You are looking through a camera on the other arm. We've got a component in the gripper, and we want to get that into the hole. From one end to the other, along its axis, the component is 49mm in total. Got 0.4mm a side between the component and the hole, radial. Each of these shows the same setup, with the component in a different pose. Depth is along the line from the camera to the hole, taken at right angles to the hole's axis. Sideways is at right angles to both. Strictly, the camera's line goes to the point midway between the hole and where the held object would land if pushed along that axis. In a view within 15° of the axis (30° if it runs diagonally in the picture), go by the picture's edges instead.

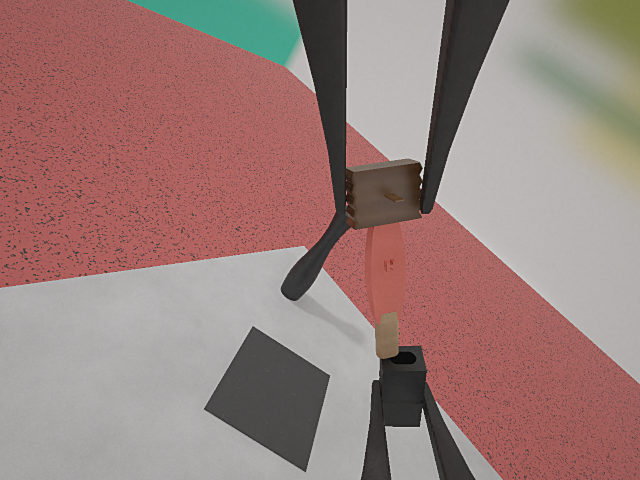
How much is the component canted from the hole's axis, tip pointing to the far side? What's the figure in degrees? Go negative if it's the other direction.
-7.9

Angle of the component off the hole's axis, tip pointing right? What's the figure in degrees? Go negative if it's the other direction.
3.6

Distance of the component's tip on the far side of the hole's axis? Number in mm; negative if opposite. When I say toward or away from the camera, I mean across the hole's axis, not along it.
0.5

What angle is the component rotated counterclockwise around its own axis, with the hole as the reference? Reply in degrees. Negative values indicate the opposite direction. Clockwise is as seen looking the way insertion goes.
18.6

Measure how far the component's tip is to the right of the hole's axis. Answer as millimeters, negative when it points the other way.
-3.9

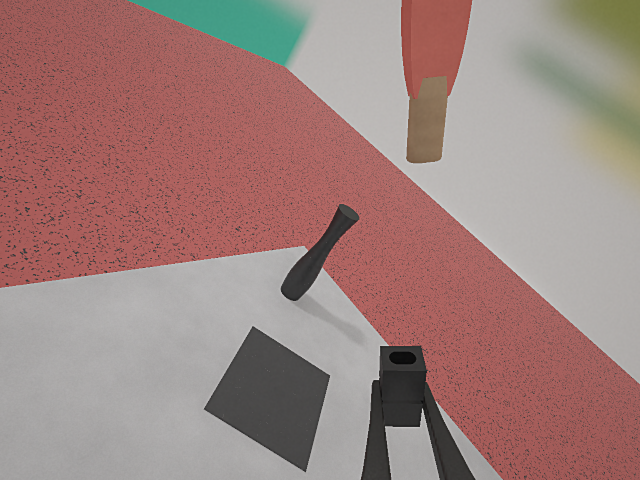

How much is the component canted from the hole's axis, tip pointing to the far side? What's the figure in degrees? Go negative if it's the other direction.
0.5

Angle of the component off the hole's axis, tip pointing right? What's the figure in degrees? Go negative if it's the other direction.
0.4

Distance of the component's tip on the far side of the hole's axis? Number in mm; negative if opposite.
-5.9

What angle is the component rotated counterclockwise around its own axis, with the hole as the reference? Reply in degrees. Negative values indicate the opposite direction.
12.1

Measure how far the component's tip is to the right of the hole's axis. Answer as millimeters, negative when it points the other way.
1.0

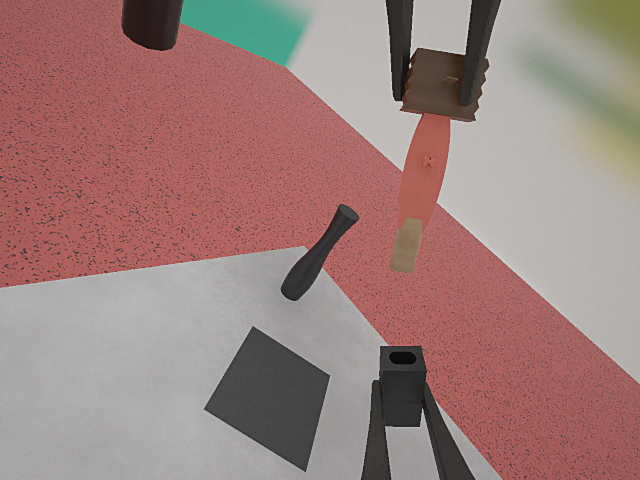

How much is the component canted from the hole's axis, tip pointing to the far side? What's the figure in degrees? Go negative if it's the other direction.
-19.1

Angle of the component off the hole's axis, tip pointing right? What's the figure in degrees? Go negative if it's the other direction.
-8.5

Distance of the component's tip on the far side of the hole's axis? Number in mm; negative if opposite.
7.7

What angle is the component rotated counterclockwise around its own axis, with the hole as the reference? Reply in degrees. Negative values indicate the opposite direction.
-2.2

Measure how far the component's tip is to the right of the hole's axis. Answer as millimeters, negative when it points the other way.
-1.9

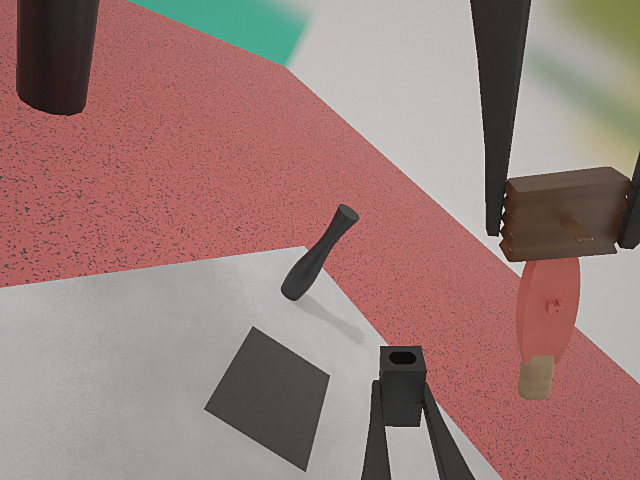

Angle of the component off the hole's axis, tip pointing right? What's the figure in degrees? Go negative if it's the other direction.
6.5

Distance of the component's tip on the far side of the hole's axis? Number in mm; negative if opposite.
-3.6

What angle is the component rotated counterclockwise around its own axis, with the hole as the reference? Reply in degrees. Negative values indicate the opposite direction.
-2.8

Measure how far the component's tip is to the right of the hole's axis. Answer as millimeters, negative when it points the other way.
29.0

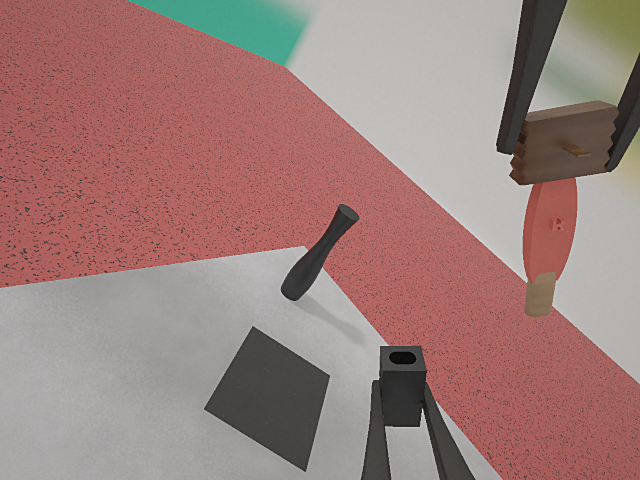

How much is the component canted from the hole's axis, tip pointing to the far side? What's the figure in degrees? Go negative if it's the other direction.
3.5

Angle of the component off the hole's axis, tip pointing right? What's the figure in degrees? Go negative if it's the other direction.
6.6

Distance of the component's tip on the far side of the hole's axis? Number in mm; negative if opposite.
17.1

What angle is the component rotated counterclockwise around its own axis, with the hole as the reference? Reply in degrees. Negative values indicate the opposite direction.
1.7

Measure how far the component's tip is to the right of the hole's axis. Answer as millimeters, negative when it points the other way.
28.8

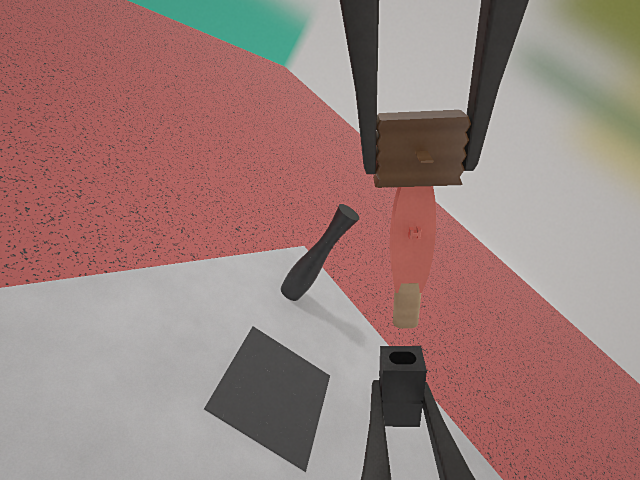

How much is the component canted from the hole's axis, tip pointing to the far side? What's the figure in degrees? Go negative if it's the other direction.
0.0

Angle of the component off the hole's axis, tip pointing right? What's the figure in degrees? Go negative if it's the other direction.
0.0

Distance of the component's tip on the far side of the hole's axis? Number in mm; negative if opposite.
0.0

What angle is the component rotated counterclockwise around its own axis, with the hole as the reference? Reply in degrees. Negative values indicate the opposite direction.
0.0

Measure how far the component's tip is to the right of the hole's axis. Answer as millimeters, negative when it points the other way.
0.0

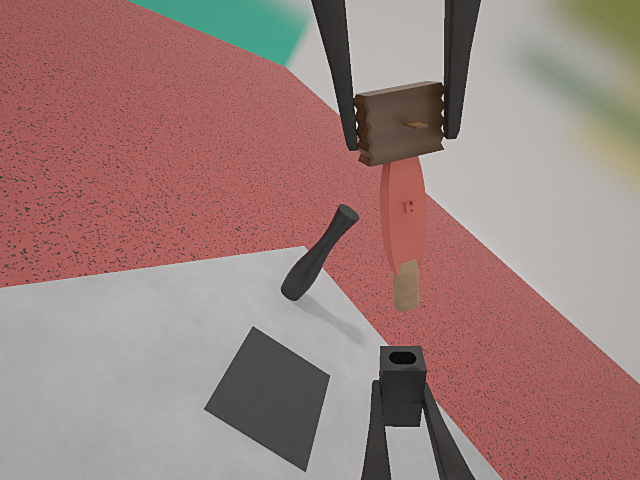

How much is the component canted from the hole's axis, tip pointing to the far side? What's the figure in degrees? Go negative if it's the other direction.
-2.3

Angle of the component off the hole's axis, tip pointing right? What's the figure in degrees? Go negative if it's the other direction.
5.2

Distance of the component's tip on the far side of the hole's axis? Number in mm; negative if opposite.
1.6

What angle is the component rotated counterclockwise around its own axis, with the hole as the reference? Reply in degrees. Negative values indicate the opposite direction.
21.8

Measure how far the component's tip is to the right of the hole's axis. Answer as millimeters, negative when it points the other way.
0.0

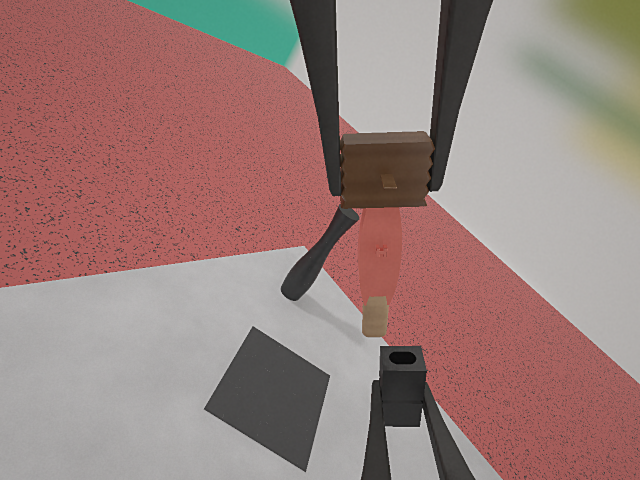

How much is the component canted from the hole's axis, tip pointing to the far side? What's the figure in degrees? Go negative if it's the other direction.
3.2

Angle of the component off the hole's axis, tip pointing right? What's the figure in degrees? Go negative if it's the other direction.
-1.7

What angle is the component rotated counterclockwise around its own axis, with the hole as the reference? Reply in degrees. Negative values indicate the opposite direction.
2.4

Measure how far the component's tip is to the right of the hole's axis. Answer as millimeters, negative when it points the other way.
-7.4
